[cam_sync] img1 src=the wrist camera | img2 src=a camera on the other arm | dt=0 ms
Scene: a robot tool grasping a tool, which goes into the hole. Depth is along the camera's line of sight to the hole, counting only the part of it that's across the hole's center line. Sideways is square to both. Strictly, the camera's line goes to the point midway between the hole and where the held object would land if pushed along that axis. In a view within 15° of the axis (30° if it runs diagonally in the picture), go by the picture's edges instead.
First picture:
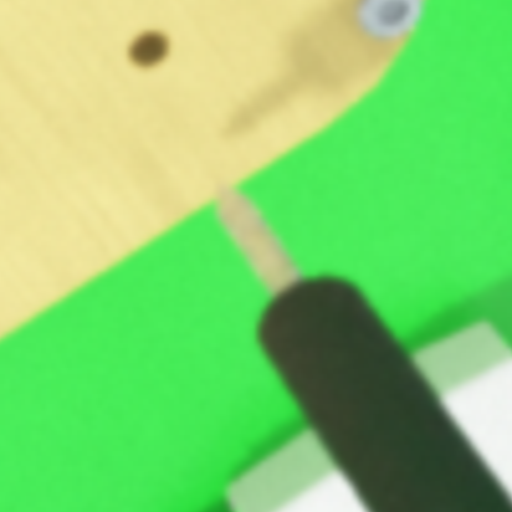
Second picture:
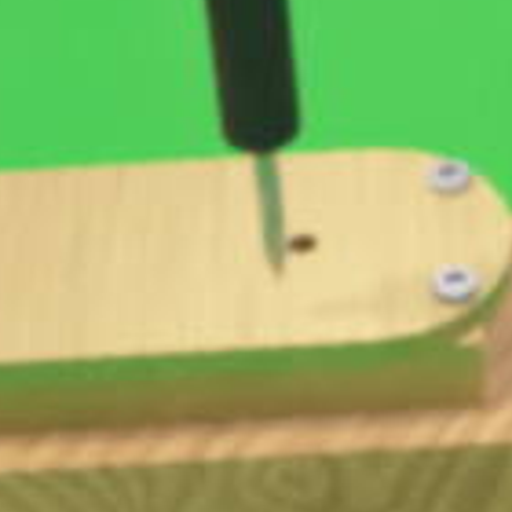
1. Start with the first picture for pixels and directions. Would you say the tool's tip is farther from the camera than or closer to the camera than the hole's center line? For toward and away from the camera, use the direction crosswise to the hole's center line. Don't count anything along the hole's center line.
Farther
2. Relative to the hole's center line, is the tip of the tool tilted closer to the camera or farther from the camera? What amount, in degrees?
Closer, 1 deg
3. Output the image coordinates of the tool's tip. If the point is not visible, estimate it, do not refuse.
[217, 183]
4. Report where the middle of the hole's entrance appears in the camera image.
[149, 49]
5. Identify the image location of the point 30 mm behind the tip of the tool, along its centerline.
[395, 443]
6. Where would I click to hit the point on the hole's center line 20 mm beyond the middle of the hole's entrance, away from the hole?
[246, 192]
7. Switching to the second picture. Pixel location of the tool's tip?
[279, 281]
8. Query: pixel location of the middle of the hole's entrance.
[302, 243]
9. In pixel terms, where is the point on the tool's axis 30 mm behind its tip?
[247, 5]
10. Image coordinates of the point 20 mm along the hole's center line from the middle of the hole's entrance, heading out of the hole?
[282, 68]
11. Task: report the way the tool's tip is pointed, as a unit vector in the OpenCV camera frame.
[0.06, 0.84, 0.54]
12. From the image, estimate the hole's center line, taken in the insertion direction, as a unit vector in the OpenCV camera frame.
[0.07, 0.85, 0.52]
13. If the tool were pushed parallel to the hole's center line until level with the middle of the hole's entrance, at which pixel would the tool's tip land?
[283, 316]
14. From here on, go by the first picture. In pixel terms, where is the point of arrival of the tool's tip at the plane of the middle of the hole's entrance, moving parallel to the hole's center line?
[199, 156]
